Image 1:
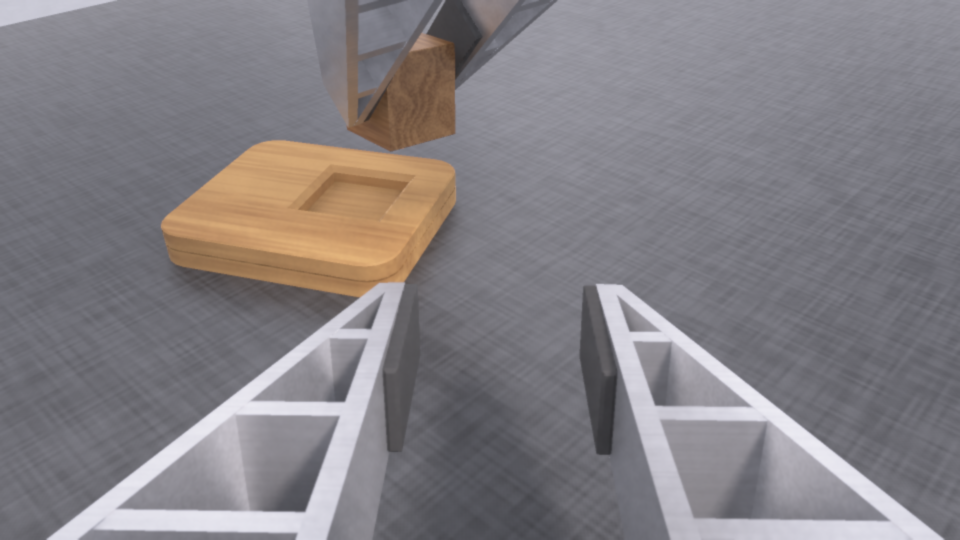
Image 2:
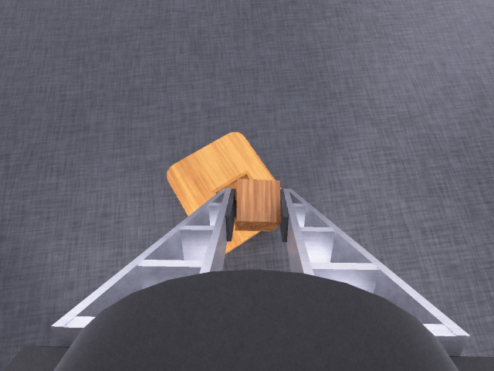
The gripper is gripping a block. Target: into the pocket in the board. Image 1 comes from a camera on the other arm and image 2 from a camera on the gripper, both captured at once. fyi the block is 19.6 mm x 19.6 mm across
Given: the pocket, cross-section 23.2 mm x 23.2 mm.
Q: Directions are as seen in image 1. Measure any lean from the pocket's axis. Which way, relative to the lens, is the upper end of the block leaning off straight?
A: Away from the lens
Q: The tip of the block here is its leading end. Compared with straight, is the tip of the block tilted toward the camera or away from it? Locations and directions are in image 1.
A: The tip is tilted 4° toward the camera.
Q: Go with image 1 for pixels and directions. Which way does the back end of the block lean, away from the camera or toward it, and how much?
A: Away from the camera, 4 degrees.
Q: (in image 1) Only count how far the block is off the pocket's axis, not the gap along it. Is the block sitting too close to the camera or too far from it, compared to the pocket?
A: Too close
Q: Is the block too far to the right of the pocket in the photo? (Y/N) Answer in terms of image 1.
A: Y
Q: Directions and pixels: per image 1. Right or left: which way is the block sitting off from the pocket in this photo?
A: right
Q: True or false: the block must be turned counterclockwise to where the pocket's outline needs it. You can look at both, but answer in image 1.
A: True
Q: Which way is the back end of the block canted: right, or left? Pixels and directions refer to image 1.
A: It's canted right.
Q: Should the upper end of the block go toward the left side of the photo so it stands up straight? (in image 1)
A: Yes
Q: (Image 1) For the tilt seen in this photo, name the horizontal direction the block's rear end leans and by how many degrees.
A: Right, 2°
